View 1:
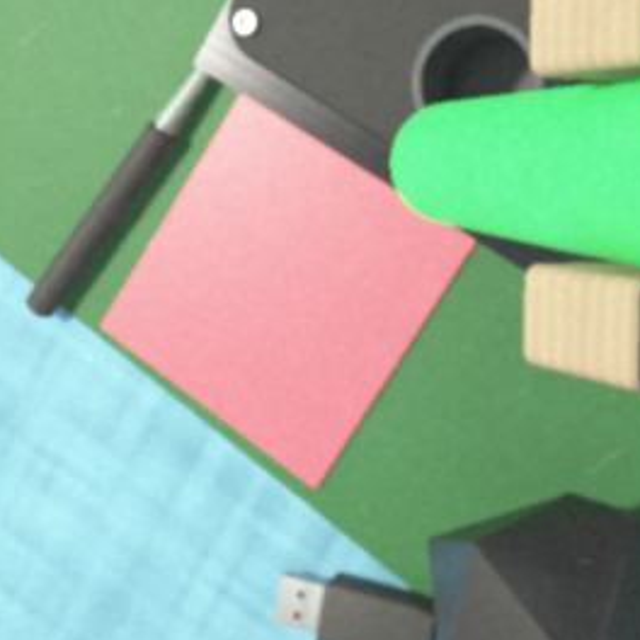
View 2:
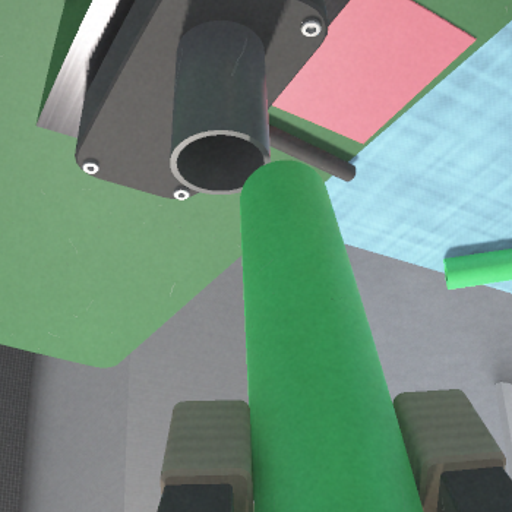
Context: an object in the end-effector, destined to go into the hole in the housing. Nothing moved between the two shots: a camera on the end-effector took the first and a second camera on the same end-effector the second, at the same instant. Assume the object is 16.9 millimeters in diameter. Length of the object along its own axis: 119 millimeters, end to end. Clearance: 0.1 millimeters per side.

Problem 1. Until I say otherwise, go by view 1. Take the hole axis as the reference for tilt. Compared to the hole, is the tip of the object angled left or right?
Left.
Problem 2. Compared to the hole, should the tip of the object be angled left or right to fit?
Right.
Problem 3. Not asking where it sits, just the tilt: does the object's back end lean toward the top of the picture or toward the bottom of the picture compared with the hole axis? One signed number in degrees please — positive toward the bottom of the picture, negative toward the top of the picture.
1
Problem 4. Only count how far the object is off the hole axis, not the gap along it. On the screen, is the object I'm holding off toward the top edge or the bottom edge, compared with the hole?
bottom
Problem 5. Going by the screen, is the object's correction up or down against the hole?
The correction is up on the screen.
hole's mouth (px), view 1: [476, 82]
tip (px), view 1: [450, 163]
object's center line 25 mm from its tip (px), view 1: [505, 165]
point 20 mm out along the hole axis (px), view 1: [444, 71]
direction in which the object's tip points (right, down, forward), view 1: [-0.25, -0.03, 0.97]
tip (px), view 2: [284, 201]
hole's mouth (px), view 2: [220, 164]
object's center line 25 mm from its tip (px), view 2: [295, 266]
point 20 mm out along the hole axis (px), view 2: [220, 250]
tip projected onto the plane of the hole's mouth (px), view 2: [282, 168]
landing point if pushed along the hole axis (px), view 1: [463, 164]
